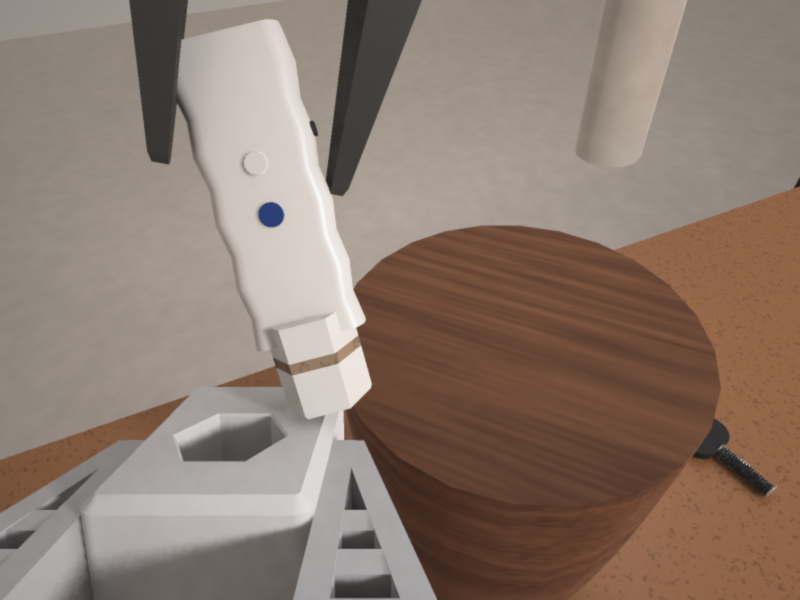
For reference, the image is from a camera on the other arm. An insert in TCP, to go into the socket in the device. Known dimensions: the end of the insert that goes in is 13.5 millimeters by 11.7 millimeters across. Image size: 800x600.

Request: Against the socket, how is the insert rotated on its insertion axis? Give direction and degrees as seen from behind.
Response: Anticlockwise 4°

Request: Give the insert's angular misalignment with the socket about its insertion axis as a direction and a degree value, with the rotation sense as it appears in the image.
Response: anticlockwise 4 deg

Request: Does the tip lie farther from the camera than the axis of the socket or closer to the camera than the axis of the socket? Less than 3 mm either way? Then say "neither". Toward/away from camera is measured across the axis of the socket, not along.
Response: Farther

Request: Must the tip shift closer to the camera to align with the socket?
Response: Yes

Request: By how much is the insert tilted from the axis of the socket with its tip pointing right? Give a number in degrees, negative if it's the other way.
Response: +14

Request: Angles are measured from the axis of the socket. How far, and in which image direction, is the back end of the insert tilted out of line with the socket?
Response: 14° to the left
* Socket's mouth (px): [230, 435]
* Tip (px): [331, 398]
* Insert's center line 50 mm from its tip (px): [231, 65]
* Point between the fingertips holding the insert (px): [252, 179]
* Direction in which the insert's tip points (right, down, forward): [0.24, 0.94, 0.23]
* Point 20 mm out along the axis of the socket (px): [219, 297]
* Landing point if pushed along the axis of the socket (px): [331, 408]
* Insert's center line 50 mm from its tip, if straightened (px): [320, 56]
